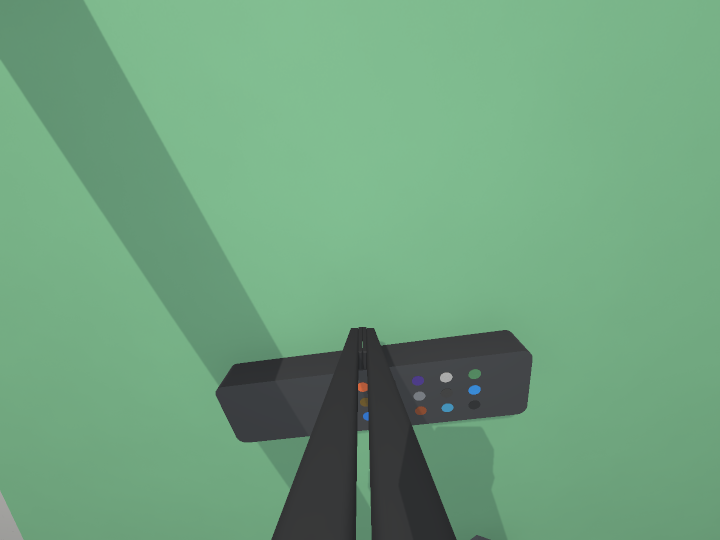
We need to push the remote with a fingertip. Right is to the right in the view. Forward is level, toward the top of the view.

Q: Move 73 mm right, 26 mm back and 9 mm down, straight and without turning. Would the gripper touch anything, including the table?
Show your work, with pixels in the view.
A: Path of the gripper's tip: (362, 334) to (480, 361)
Height above the table: 15 mm to 6 mm
After 30 mm, a finger hits the remote at (424, 362).
Answer: Yes.

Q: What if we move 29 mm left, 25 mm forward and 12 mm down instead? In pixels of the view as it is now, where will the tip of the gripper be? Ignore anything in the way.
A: (310, 283)

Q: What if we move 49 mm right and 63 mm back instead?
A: (437, 417)

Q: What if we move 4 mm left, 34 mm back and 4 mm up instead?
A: (354, 387)

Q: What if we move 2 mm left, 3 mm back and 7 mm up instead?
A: (358, 346)
